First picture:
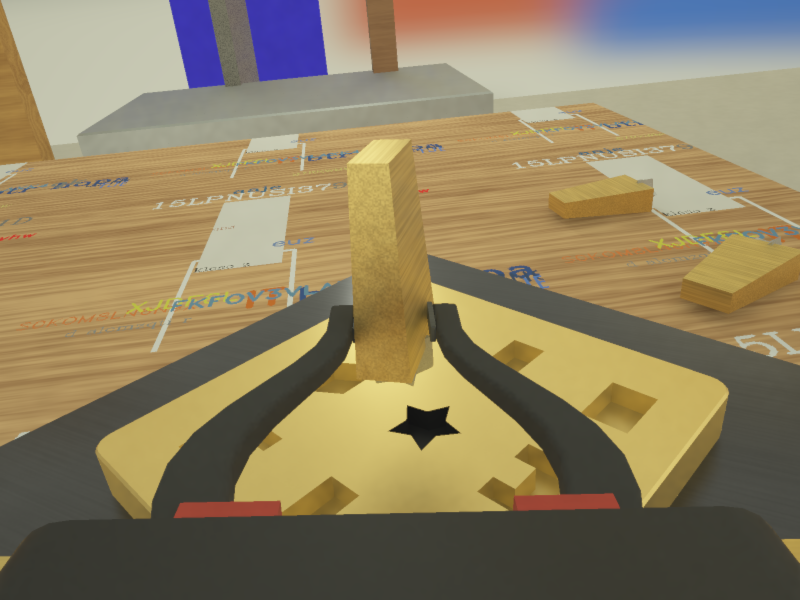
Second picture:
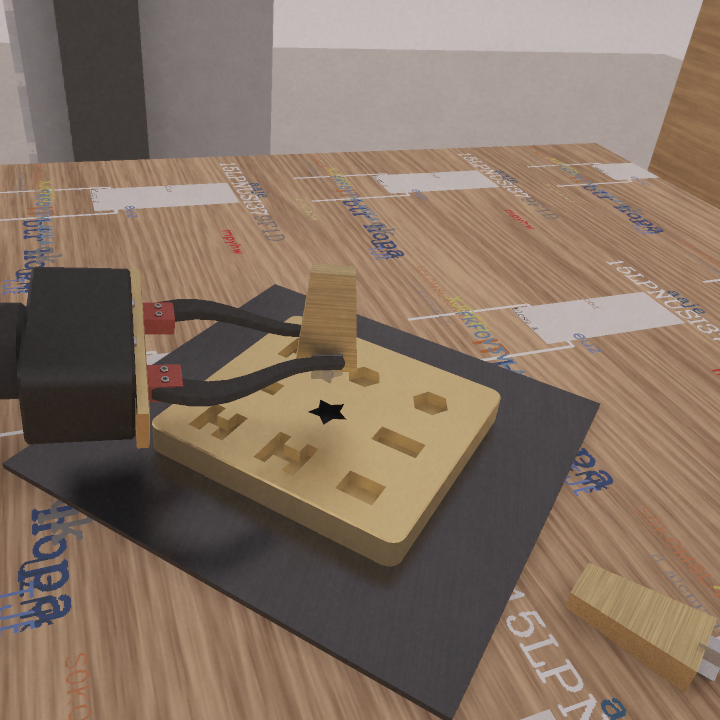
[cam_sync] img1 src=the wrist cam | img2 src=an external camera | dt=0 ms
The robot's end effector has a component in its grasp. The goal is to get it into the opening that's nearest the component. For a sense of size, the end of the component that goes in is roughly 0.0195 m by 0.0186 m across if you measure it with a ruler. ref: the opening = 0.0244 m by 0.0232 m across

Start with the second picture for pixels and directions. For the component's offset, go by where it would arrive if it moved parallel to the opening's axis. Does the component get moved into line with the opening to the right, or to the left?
right
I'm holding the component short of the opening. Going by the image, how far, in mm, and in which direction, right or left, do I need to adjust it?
3.7 mm, right
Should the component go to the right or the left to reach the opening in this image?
The right
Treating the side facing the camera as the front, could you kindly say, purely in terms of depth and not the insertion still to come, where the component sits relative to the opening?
Behind it
